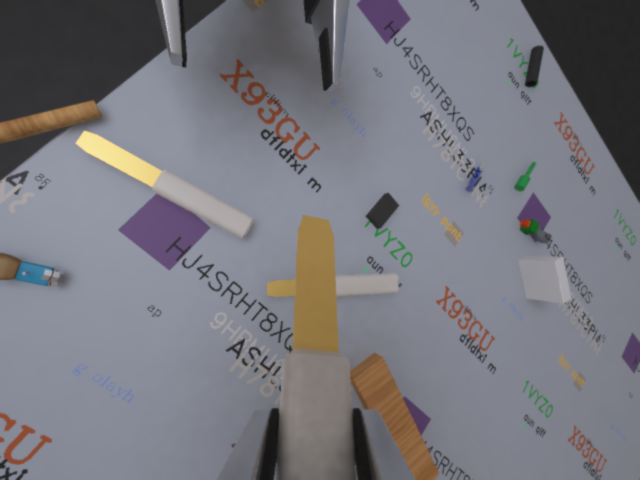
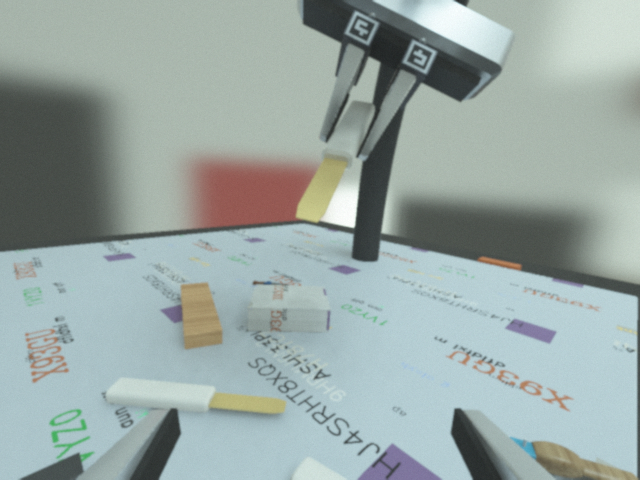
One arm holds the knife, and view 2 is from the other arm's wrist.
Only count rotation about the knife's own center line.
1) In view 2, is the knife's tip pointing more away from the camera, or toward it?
Toward
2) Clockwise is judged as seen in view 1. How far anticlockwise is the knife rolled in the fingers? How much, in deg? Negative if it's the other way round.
-16.6
